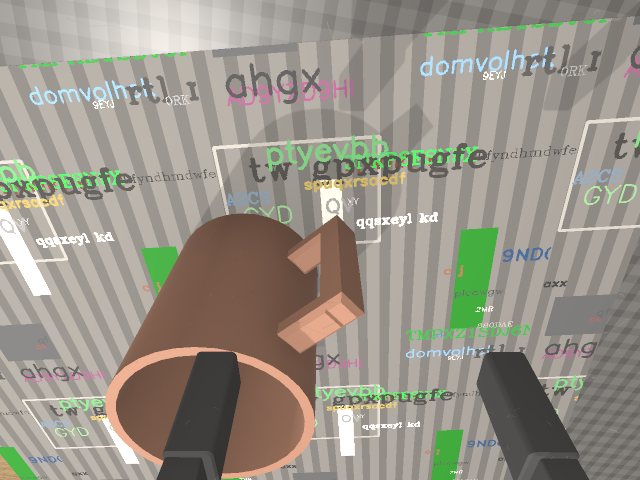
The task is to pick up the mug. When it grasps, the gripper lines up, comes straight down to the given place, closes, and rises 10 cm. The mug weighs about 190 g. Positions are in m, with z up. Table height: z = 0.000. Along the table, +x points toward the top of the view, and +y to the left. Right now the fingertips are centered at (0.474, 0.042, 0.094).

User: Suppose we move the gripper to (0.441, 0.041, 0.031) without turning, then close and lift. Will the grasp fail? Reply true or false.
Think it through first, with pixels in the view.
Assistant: Open fingertips: (272, 307) and (421, 307)
Their height above the table: 0.031 m
Way in: clear.
The fingers overlap it by 0.055 m from their tips.
Width at the pads: 0.004 m
Once gripped, the pads press on it head-on.
Weight: about 190 g
Center of mass: (246, 316), 0.029 m horizontally from the middle of where it's gripped
The pads can hold that.
Answer: false
